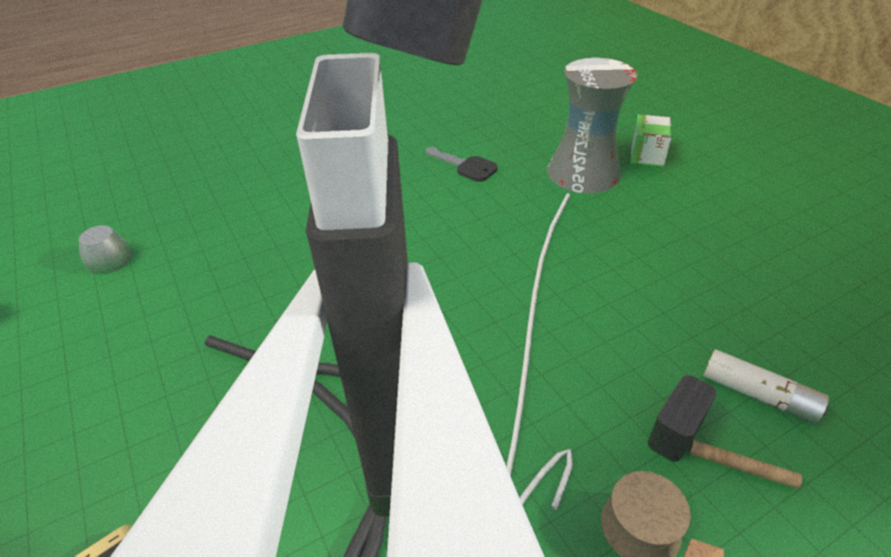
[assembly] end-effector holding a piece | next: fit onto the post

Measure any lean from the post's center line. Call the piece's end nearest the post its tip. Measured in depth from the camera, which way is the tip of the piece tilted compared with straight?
Toward the camera

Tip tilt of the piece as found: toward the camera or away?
As found, the tip is tilted 11° toward the camera.

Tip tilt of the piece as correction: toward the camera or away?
As correction, the tip should be tilted 11° away from the camera.

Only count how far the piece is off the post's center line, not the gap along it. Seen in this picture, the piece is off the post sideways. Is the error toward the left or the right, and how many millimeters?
Toward the right, 9.5 mm

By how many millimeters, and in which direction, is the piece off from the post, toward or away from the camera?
1.3 mm away from the camera

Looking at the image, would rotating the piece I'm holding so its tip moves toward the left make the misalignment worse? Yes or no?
Yes
